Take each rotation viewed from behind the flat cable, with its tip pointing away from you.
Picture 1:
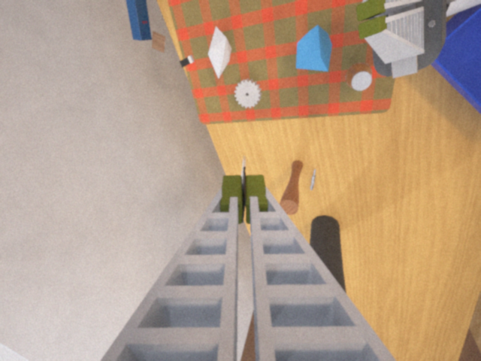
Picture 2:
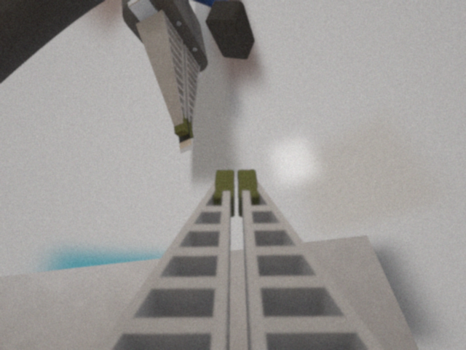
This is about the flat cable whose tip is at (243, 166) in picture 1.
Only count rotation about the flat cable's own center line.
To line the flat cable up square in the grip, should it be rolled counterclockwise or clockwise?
counterclockwise
